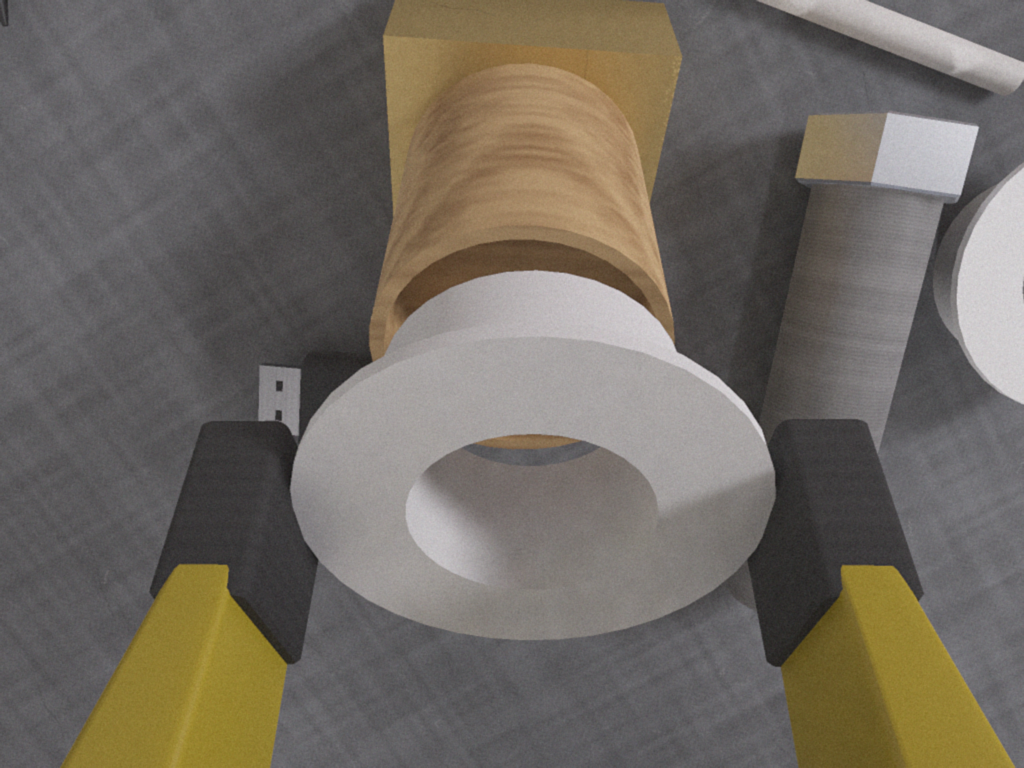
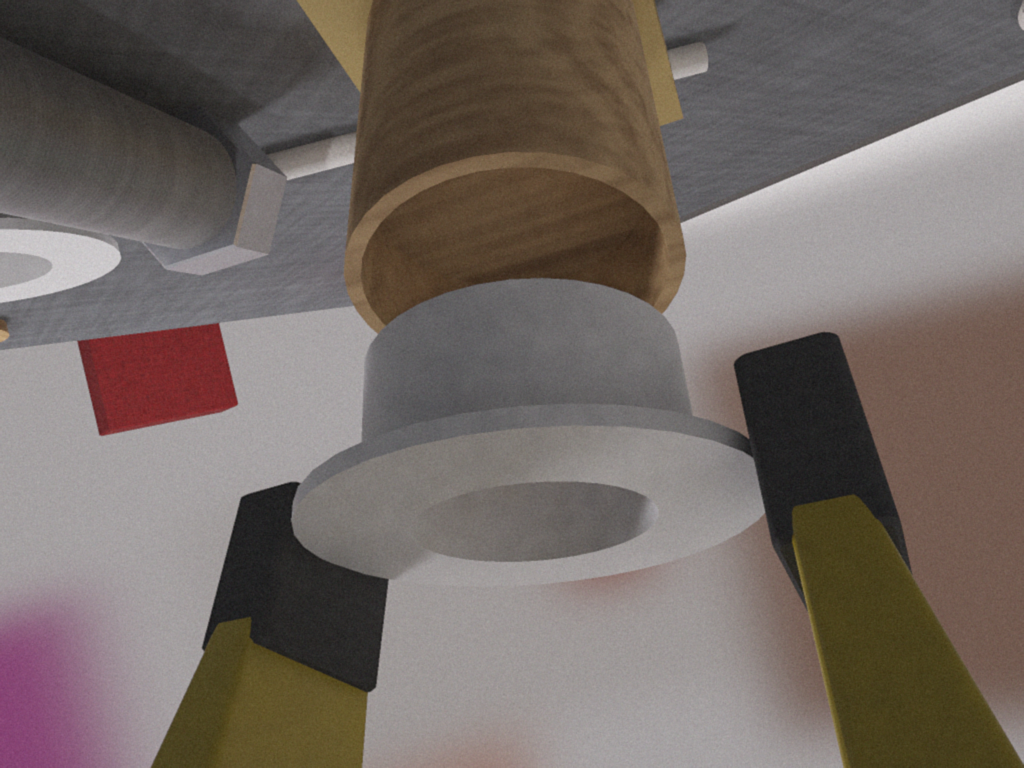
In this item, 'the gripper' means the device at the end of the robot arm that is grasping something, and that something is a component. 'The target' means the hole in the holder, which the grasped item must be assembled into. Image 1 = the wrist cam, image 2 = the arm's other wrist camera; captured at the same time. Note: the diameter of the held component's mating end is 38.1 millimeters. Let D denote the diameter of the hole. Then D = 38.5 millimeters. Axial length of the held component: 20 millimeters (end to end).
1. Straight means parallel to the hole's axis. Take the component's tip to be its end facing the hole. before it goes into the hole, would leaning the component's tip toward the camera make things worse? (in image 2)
yes

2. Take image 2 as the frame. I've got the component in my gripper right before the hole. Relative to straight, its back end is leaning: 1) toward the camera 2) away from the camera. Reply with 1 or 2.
2

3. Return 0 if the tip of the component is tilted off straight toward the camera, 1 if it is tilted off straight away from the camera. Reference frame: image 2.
0

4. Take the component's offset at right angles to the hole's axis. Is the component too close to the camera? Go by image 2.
No.

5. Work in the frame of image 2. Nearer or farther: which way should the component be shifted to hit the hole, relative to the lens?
Nearer
